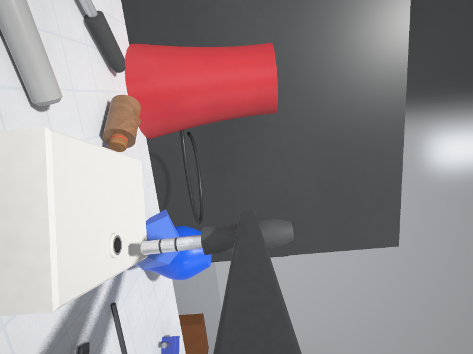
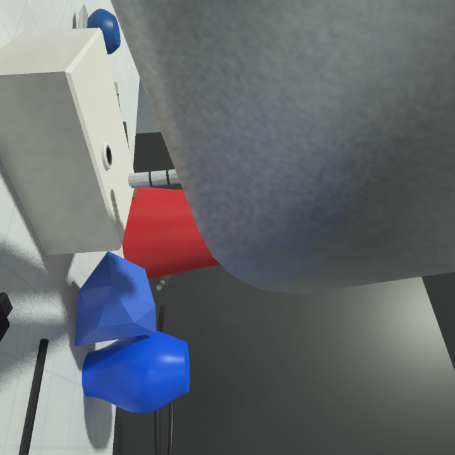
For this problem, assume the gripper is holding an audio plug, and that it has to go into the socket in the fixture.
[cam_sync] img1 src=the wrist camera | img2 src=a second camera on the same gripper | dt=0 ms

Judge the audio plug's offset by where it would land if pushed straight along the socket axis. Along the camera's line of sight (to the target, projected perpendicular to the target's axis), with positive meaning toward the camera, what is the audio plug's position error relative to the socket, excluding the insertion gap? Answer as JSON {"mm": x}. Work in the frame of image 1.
{"mm": -11}
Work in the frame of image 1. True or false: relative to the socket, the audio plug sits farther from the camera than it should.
True
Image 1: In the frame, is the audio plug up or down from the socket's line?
It's down from the line in the frame.
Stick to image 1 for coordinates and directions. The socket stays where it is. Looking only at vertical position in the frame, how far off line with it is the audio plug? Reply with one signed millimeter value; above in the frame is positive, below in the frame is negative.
-2 mm
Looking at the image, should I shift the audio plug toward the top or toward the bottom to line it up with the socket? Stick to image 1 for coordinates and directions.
Shift it toward the top of the image.
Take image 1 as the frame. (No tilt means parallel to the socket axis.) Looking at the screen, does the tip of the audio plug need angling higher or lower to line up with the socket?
Higher
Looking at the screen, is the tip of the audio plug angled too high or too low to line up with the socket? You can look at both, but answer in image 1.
Too low
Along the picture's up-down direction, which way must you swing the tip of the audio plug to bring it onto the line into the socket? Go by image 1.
Upward
